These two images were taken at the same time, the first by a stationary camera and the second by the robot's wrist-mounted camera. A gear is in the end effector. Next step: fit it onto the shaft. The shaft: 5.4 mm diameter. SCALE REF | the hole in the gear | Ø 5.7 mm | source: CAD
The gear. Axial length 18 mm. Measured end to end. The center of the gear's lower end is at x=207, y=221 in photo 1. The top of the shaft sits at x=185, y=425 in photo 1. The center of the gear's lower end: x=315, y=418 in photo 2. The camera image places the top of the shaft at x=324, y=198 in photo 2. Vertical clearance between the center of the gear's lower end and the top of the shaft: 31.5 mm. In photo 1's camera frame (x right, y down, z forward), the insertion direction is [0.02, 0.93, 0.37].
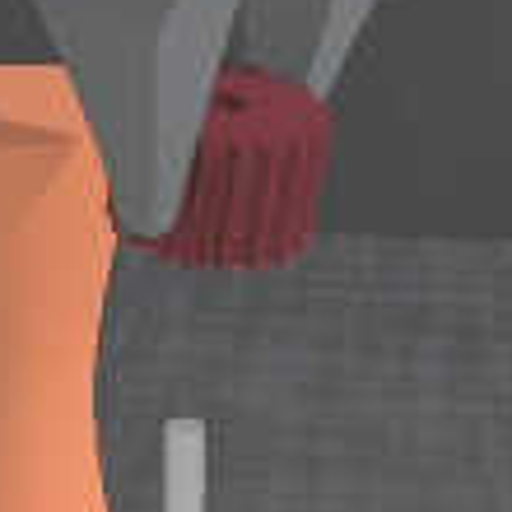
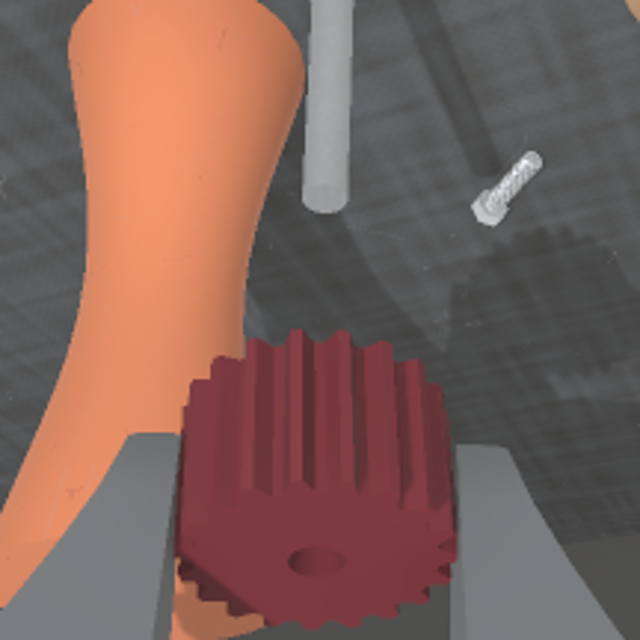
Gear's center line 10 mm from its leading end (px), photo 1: x=217, y=155

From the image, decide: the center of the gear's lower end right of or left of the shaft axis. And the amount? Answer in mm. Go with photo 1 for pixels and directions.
3 mm right

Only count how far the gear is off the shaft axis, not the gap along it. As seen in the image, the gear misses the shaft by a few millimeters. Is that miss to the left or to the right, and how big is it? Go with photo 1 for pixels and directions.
To the right, 3 mm

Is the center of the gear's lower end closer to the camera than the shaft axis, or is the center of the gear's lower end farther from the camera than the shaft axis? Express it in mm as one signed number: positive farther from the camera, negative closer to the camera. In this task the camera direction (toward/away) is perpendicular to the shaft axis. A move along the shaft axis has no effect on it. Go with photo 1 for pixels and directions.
-2

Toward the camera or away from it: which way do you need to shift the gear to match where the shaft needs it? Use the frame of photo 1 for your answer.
Away
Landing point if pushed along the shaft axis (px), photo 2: x=324, y=180
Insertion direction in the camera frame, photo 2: [0.03, -0.91, 0.41]
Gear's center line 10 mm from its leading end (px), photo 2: x=315, y=495
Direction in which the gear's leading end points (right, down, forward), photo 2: [-0.01, -0.83, 0.56]
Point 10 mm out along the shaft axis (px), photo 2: x=322, y=268
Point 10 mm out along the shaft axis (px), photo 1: x=185, y=361

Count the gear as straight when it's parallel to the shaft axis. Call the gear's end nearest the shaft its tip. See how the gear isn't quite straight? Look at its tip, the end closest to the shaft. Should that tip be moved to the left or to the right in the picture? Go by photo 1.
Right

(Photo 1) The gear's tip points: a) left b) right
a
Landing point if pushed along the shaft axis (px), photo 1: x=205, y=431

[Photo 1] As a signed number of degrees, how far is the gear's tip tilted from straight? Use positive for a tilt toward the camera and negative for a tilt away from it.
-7°

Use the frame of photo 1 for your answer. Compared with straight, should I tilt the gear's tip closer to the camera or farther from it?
Closer to the camera.

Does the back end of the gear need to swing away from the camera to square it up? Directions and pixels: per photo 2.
Yes

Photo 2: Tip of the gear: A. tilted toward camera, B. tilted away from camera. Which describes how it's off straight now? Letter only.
B

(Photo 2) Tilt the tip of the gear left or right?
Right

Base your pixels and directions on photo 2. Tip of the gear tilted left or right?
Left
